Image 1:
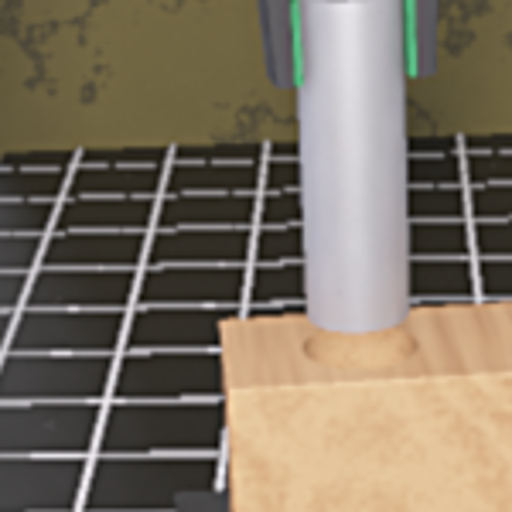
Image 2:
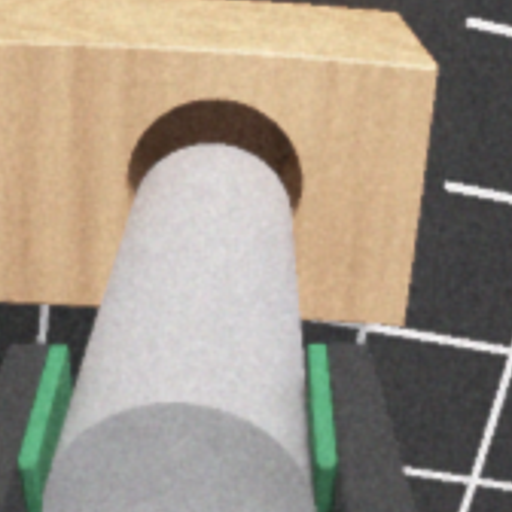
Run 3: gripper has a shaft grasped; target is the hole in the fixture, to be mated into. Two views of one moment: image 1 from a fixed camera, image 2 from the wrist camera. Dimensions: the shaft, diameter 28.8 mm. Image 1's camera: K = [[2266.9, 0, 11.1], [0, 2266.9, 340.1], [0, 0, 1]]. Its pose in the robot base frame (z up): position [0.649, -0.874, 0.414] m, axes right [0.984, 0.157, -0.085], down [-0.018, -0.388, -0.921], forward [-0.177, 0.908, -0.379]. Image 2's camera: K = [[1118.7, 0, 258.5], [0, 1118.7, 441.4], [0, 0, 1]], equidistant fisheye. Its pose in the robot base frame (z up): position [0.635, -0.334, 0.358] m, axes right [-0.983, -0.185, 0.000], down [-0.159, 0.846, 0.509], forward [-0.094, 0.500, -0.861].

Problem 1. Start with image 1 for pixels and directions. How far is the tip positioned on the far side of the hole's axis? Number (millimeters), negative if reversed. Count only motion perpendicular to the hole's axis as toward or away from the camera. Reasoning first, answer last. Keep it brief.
Image 1: tip at (357, 313), hole at (360, 346)
Image 2: tip at (211, 220), hole at (214, 183)
Let g be the gap along the axis, d the offset away from image 1's camera, and s the offset to the right in image 1
s ≈ -0.4 mm
In image 1 it looks 9.5 mm out along the axis: 0.92 g + 0.39 d = 9.5
In image 2 it looks 6.8 mm out along the axis: 0.3 g + 0.95 d - 0.03 s = 6.8
Solving: g = 8.4 mm, d = 4.5 mm
Answer: 4.5
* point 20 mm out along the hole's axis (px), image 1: (358, 281)
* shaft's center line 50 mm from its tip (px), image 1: (352, 146)
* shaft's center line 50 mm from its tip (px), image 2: (197, 339)
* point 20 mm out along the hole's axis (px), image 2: (210, 218)
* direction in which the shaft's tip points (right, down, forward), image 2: [0.00, -0.51, 0.86]
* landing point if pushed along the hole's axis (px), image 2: (213, 206)
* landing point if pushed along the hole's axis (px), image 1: (358, 340)
